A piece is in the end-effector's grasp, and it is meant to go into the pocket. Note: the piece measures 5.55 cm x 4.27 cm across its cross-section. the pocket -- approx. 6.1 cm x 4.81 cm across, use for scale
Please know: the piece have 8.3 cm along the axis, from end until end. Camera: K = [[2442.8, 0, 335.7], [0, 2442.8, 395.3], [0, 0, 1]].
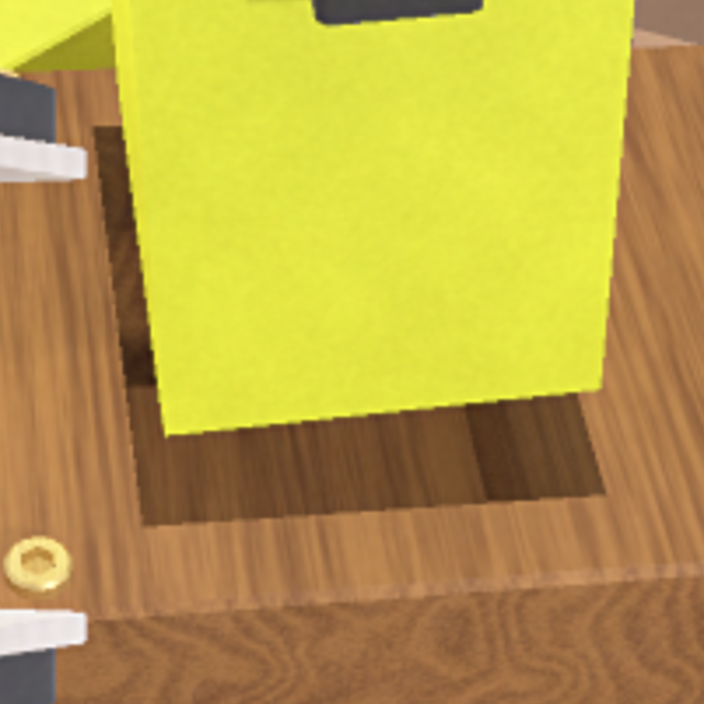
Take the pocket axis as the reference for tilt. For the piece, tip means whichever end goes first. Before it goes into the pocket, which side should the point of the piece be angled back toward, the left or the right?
It should be angled back toward the left.
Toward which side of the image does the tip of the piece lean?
Right
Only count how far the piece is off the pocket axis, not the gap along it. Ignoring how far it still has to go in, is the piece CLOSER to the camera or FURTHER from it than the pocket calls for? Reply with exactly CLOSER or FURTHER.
CLOSER
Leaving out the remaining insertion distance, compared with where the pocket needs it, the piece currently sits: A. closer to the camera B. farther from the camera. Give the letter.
A
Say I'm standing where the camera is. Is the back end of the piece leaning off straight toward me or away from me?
Away
